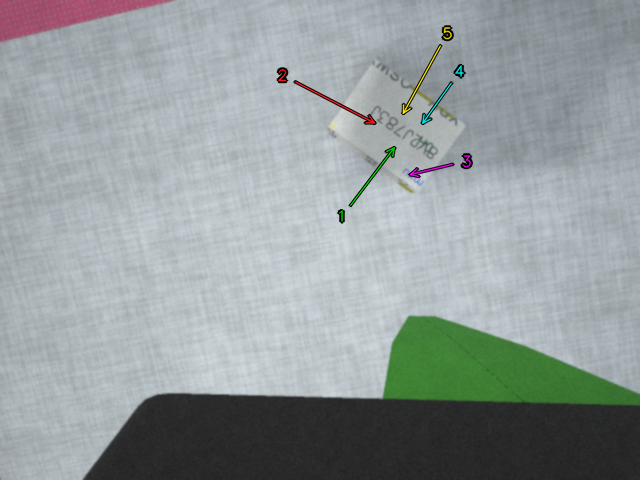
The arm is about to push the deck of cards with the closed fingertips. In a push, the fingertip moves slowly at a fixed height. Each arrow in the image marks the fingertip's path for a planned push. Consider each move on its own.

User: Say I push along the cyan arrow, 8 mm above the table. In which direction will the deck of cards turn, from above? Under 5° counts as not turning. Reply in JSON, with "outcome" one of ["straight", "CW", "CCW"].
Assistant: {"outcome": "CW"}

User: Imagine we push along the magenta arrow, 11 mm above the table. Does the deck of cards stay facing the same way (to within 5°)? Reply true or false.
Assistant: false
